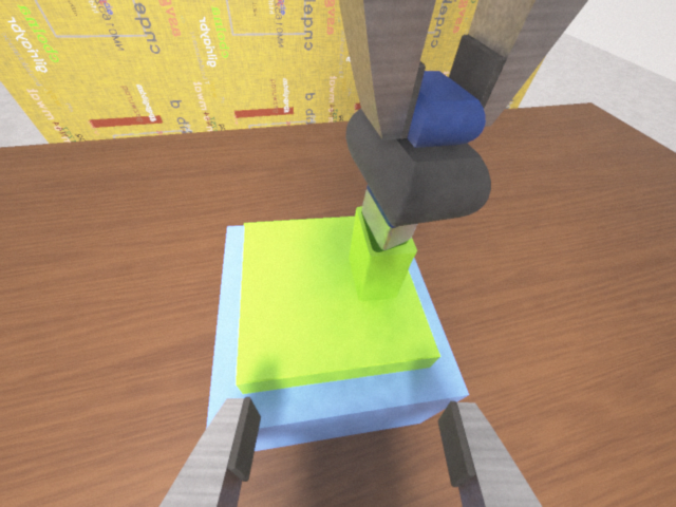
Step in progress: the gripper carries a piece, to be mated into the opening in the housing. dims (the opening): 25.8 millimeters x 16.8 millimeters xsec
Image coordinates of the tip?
x=387, y=227

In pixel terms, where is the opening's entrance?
x=385, y=228

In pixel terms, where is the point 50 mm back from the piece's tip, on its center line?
x=429, y=102

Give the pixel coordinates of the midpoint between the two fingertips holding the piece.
x=424, y=119

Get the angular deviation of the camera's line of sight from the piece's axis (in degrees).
48.2°

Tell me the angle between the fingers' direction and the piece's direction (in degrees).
5.0°

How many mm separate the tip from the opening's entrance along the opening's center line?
3.7 mm

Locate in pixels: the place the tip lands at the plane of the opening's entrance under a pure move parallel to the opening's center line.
x=385, y=233

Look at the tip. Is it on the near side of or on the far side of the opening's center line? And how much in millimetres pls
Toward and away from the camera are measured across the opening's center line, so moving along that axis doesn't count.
near side, 2.8 mm

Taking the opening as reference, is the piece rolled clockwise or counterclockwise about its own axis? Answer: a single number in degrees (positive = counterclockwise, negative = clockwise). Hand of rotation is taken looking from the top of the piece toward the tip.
8.2

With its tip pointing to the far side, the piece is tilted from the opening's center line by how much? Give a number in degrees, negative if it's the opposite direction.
-2.2

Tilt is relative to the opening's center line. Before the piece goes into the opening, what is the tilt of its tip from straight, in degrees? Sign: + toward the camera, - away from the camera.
+2.2°

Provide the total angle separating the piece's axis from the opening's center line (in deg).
3.1°
